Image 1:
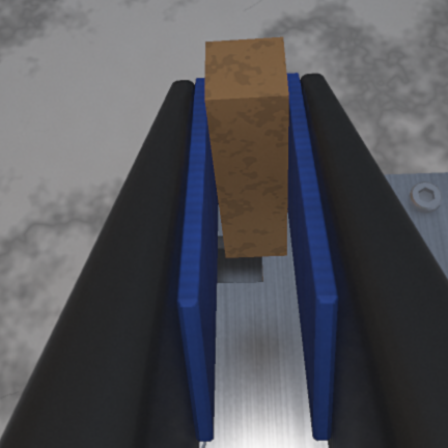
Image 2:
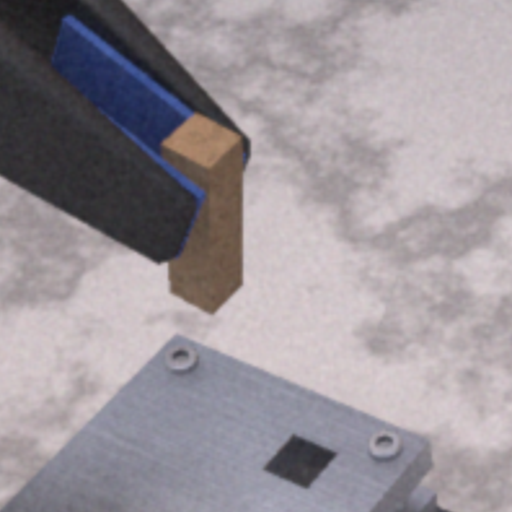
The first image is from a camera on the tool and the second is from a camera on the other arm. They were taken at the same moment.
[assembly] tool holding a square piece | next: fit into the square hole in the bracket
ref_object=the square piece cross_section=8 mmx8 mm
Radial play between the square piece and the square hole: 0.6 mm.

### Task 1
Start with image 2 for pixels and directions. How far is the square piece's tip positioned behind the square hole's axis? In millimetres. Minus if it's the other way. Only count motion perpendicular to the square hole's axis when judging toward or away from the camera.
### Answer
4
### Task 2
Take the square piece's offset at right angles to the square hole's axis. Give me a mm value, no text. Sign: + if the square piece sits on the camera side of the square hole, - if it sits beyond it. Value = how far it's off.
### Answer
-4
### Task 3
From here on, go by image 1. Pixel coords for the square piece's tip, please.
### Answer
[255, 230]
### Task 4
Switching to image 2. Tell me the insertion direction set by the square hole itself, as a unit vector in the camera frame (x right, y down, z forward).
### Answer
[-0.01, 0.67, 0.74]
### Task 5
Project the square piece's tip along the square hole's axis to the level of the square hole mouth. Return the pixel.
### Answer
[244, 456]
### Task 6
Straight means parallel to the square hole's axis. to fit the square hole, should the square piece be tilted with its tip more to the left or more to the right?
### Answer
right
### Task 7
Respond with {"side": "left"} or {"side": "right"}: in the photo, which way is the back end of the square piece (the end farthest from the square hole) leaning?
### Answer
{"side": "right"}
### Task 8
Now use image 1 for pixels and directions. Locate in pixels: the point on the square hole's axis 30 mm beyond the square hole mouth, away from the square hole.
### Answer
[230, 196]
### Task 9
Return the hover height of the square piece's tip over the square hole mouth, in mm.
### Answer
39 mm
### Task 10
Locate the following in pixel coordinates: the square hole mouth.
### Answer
[237, 258]
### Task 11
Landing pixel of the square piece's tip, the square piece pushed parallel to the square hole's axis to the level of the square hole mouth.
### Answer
[258, 304]
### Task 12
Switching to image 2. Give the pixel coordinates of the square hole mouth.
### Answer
[300, 461]
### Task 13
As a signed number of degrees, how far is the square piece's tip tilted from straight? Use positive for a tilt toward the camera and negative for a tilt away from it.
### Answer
-7°
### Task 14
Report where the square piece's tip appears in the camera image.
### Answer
[206, 288]
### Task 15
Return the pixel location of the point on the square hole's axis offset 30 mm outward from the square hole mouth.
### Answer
[275, 334]
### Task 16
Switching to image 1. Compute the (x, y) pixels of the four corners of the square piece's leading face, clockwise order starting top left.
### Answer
[225, 206], [283, 204], [286, 255], [225, 257]
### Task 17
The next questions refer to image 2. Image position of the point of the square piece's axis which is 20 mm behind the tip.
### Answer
[203, 197]
